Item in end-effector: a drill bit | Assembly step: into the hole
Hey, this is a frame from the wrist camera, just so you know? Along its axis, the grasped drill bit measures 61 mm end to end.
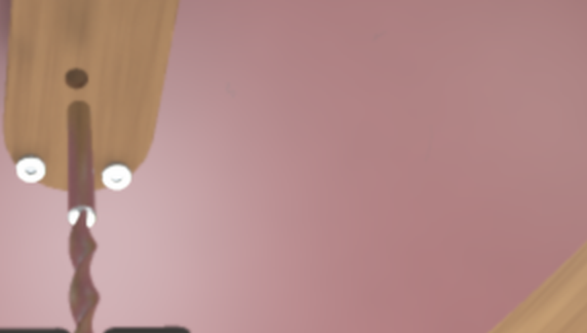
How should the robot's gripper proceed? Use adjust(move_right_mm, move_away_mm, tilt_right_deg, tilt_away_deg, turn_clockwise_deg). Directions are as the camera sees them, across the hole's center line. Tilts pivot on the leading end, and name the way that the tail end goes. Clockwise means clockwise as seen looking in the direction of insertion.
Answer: adjust(-0.4, -0.4, -1, 0, 0)
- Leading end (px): (78, 109)
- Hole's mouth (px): (76, 78)
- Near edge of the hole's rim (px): (76, 68)
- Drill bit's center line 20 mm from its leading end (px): (81, 185)
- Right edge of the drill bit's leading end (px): (90, 109)
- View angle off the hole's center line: 29°
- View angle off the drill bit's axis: 32°
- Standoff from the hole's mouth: 9.0 mm
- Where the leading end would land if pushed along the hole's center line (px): (78, 81)
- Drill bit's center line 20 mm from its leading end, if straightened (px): (78, 185)
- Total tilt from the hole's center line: 1°
